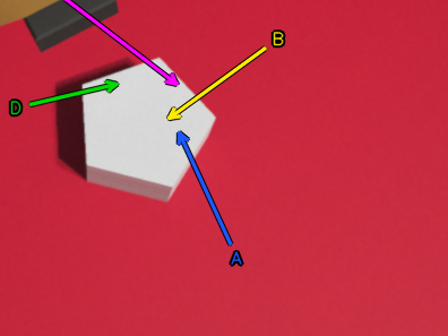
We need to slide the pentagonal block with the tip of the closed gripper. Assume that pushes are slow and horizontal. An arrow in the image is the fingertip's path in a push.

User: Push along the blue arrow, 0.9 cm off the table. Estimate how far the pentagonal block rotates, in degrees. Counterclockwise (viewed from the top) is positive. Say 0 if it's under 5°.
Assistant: 19
